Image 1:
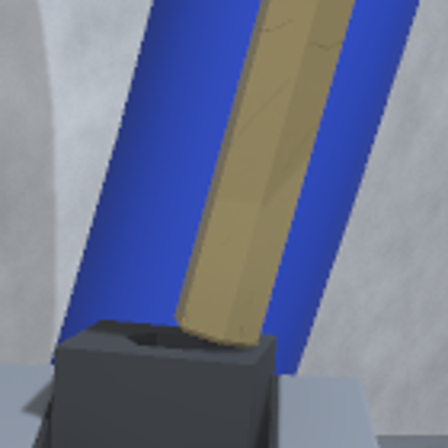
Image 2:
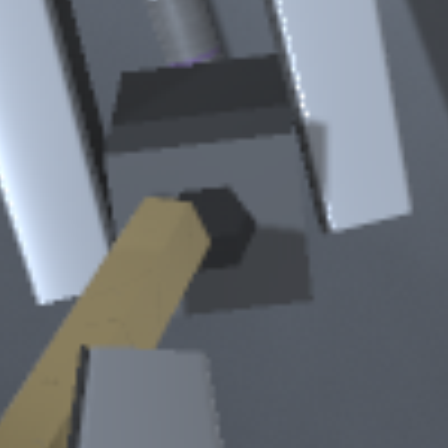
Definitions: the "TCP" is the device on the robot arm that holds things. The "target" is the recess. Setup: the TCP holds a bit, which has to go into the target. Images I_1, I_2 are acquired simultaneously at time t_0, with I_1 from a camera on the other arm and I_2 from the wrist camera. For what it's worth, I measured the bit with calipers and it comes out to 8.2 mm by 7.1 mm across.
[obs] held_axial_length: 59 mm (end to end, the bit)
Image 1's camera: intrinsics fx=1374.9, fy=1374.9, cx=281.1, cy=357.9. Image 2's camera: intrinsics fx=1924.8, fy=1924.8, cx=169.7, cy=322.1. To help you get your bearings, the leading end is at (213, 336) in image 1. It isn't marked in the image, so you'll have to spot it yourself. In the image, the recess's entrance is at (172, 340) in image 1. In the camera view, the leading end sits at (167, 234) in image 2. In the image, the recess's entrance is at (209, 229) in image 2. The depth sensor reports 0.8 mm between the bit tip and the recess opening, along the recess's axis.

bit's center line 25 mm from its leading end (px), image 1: (290, 62)
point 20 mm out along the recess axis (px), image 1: (185, 116)
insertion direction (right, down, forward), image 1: [-0.07, 0.98, 0.18]
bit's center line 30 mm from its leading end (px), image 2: (83, 377)
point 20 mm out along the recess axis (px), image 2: (208, 302)
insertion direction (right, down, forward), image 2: [0.02, -0.34, 0.94]
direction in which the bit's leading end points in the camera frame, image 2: [0.21, -0.41, 0.89]
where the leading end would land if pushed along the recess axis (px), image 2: (167, 231)
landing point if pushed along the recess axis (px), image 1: (213, 345)

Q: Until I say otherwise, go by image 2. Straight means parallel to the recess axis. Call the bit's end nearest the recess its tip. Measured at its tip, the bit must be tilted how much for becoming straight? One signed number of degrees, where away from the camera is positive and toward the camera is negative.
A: +5°

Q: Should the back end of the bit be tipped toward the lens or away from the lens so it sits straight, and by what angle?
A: Toward the lens, 5°

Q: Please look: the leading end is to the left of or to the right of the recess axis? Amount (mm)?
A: left, 3.8 mm

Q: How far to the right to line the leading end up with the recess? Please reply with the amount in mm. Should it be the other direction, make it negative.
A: 3.8

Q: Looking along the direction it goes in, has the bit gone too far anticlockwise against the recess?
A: No

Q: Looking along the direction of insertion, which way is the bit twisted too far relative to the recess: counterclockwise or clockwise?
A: clockwise

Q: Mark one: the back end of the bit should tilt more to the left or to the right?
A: right

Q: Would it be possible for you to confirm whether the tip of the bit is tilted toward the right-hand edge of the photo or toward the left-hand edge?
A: It is tilted toward the right-hand edge.

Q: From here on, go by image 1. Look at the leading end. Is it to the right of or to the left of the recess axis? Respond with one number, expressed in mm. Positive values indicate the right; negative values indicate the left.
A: 3.7

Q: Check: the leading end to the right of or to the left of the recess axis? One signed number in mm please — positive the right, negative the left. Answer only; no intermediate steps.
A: 3.7
